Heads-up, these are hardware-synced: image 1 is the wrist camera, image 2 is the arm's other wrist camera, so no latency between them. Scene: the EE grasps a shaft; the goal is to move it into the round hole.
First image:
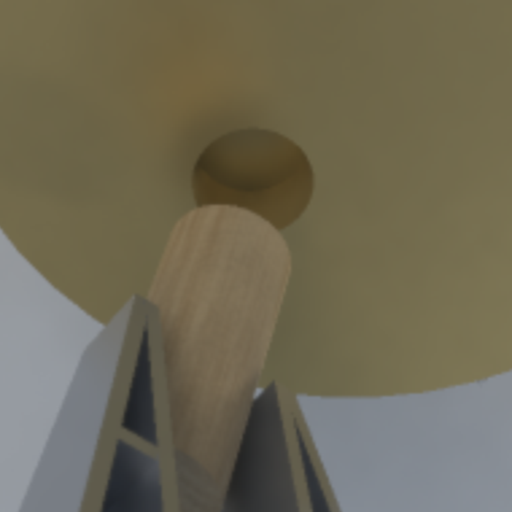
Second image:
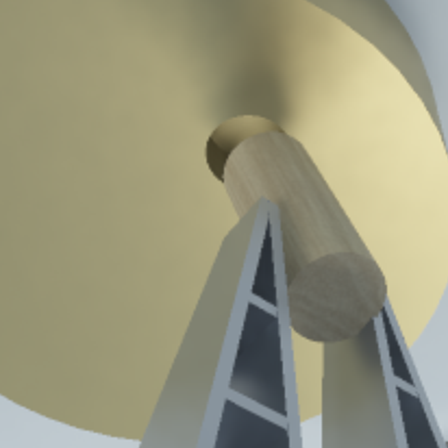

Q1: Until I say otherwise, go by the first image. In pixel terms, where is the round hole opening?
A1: x=252, y=183

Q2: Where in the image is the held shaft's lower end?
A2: x=229, y=256

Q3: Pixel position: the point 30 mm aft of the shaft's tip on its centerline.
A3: x=175, y=421

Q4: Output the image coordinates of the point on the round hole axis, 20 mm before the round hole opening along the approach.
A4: x=258, y=272

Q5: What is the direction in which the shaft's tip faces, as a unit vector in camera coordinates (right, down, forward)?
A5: [0.17, -0.76, 0.63]

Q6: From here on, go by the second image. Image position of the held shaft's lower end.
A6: x=268, y=173

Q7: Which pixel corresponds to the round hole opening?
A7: x=249, y=154

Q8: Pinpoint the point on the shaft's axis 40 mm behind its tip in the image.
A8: x=334, y=294

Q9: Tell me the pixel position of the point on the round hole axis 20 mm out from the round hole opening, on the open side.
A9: x=250, y=217

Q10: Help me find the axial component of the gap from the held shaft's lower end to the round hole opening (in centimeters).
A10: 1.17 cm

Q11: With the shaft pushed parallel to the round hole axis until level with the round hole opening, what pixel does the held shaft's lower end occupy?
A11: x=267, y=138

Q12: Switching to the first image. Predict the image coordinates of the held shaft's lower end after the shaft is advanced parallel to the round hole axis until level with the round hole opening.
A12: x=227, y=205

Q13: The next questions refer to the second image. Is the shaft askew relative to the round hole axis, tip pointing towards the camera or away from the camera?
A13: Away

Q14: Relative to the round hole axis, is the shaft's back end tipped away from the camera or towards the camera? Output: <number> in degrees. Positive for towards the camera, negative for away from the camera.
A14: 6

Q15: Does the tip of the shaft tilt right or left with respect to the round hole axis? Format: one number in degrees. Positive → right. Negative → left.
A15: -13

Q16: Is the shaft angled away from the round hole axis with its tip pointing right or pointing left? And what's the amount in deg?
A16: Left, 13 degrees

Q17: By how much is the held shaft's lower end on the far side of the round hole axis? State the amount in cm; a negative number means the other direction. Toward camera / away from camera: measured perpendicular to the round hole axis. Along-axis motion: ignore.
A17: -0.34

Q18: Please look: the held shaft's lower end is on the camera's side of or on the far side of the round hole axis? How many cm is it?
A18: Camera's side, 0.34 cm

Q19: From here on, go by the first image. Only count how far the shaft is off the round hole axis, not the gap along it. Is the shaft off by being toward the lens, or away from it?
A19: Away from the lens, 3.1 mm.

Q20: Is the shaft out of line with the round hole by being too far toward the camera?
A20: No
